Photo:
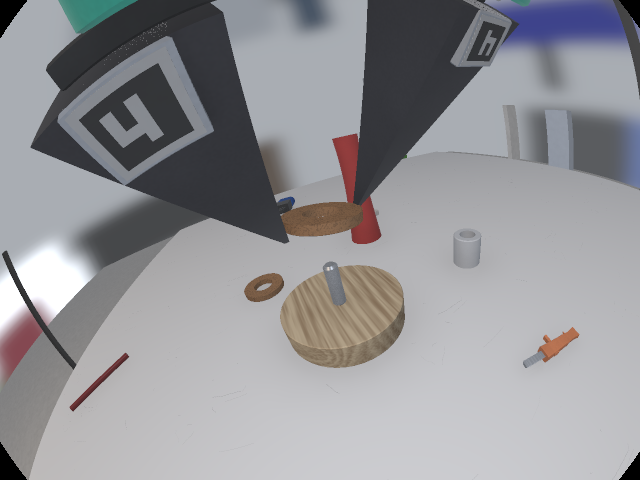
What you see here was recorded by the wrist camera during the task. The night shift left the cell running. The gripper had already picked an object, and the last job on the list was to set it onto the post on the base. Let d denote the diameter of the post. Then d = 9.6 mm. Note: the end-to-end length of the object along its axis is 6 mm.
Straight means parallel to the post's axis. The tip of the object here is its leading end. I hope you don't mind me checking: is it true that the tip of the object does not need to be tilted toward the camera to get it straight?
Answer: Yes
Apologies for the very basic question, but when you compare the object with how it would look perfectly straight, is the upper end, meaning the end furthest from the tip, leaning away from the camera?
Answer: Yes
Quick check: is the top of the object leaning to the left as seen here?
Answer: No.
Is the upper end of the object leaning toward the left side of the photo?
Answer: No
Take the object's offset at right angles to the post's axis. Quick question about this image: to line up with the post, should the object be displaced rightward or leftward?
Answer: It should be displaced leftward.
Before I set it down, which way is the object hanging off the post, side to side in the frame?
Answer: Right
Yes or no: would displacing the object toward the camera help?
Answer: No
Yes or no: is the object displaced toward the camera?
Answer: Yes
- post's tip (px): x=329, y=264
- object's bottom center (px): x=322, y=221
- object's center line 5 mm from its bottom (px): x=321, y=212
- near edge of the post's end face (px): x=330, y=266
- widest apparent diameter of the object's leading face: 82 px
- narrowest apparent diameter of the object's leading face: 24 px
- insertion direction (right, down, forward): [0.25, 0.88, 0.40]
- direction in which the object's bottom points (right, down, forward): [0.12, 0.92, 0.36]
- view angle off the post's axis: 61°
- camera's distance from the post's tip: 14.9 cm
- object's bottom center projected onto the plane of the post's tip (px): x=335, y=271
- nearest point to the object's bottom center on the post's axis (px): x=316, y=217
